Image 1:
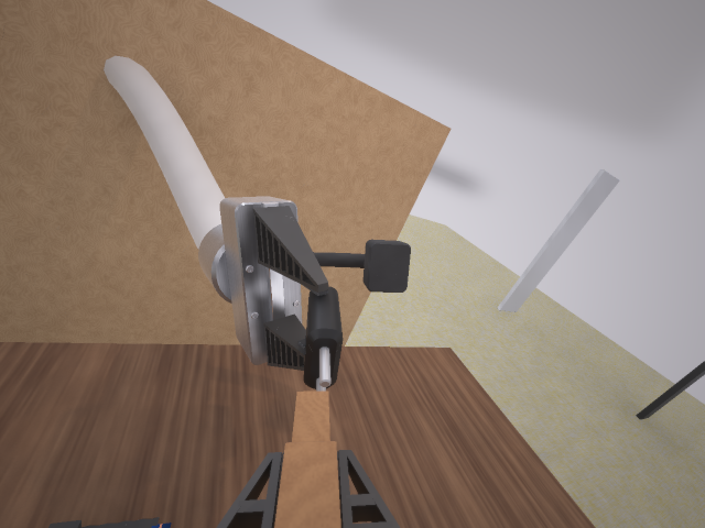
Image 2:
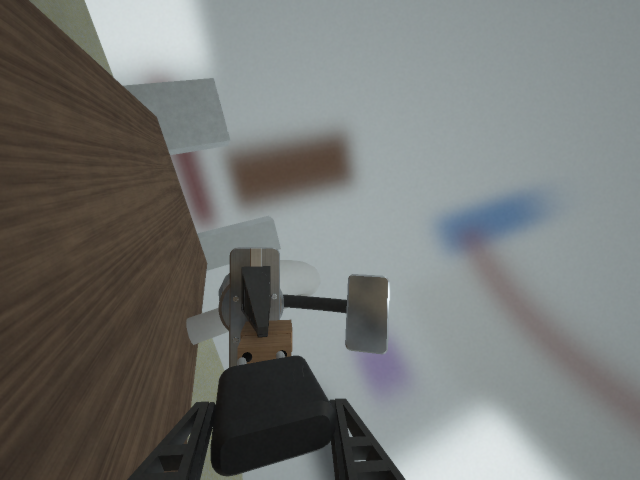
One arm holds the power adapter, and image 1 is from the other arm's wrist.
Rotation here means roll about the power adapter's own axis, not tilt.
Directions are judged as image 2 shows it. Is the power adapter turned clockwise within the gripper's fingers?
No

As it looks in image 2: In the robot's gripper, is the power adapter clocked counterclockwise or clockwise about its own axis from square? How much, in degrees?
Counterclockwise, 5 degrees

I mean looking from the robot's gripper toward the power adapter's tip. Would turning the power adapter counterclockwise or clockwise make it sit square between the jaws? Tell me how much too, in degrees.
Clockwise, 5 degrees

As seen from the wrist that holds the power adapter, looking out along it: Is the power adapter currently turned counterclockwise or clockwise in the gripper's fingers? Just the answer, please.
Counterclockwise

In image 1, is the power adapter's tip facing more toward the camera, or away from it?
Toward
